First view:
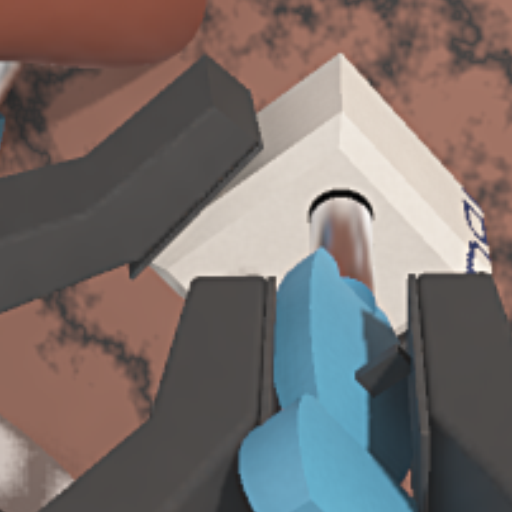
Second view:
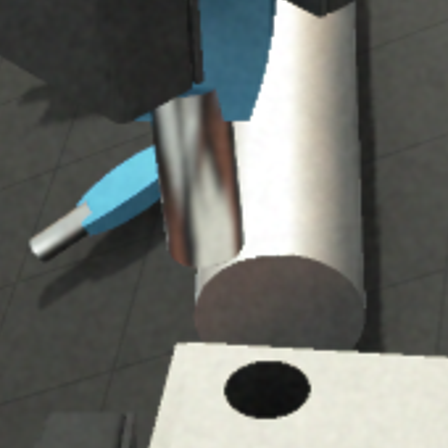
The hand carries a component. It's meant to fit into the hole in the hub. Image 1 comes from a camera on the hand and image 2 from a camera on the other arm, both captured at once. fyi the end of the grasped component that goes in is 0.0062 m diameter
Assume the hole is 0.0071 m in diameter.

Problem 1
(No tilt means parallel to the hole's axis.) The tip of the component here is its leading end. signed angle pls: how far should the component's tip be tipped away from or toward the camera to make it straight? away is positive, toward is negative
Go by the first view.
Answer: -3°
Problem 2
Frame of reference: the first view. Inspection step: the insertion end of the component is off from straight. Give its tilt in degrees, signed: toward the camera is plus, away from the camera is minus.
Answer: -3°
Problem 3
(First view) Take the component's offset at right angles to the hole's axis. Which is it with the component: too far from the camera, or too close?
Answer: Too close to the camera, 6.4 mm.
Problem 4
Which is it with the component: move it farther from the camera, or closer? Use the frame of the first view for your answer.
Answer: Move it farther from the camera, 6.4 mm.
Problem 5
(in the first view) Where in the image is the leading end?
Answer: (340, 223)
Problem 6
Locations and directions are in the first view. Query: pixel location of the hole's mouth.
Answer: (340, 216)
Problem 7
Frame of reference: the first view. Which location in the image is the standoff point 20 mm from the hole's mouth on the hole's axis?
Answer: (342, 326)
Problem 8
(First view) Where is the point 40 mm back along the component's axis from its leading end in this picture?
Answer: (345, 474)
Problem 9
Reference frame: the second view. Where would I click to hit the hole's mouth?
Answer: (267, 389)
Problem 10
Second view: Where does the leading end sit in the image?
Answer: (206, 245)
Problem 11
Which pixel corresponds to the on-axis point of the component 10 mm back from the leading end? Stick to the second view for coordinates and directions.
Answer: (194, 139)
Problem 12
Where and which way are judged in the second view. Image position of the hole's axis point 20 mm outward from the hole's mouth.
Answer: (258, 191)
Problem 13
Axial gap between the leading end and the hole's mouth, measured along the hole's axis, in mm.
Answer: 11.5 mm
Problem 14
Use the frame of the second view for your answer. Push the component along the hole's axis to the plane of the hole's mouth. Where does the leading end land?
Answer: (214, 353)
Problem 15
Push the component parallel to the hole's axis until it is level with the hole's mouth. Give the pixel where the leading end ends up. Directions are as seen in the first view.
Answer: (339, 165)
